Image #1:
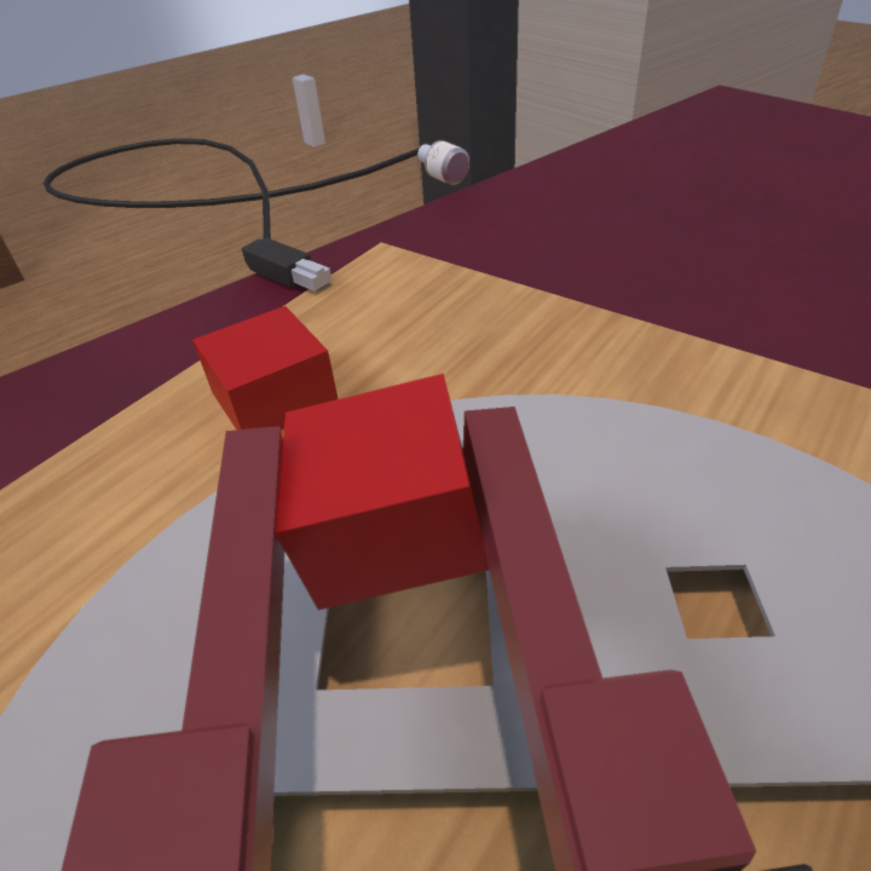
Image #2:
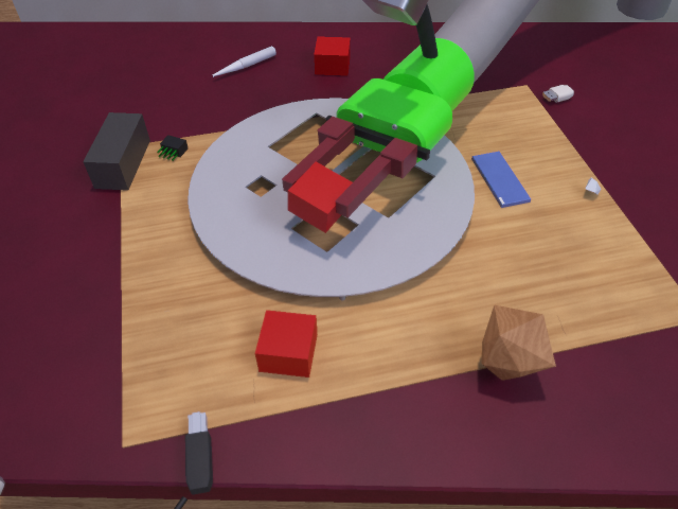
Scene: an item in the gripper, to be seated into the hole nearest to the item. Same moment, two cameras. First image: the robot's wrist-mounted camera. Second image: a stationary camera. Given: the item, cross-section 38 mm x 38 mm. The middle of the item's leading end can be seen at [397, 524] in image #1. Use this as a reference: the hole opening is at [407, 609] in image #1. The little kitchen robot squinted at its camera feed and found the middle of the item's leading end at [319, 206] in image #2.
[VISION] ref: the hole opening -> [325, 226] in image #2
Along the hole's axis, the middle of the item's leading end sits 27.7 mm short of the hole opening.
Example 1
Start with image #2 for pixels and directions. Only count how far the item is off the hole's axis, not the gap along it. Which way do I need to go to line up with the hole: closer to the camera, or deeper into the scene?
Deeper into the scene.
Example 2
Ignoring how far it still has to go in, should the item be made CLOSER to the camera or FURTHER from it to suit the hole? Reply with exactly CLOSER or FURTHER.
FURTHER
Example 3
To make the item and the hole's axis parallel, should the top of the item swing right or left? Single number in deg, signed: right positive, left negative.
-5
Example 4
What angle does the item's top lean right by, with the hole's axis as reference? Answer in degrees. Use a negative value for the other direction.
5
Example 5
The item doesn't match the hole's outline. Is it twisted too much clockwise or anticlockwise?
anticlockwise
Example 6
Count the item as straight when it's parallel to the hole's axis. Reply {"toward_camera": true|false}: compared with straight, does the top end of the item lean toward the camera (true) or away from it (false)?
{"toward_camera": true}
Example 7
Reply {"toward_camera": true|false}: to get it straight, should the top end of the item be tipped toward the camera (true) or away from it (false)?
{"toward_camera": false}
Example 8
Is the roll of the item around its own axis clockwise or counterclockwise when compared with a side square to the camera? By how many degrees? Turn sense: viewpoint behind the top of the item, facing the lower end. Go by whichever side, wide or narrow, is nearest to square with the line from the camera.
Clockwise, 31°
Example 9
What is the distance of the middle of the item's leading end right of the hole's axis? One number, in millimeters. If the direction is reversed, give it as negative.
-3.7
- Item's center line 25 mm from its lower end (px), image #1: [368, 447]
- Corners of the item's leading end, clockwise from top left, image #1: [320, 488], [463, 453], [491, 570], [318, 610]
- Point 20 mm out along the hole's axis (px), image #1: [399, 563]
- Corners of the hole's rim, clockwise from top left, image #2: [290, 228], [323, 202], [359, 224], [327, 252]
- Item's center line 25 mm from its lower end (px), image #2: [321, 187]
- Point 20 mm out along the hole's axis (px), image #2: [324, 210]
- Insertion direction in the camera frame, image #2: [0.01, 0.65, 0.76]
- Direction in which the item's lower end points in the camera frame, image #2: [-0.08, 0.55, 0.83]
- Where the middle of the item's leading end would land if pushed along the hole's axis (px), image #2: [320, 229]
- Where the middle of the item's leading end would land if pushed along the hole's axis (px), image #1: [407, 592]
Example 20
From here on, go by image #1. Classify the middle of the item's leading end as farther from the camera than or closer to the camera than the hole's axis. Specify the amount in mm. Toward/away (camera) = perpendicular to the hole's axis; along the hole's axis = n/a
Farther, 5.3 mm
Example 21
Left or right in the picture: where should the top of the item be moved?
Right
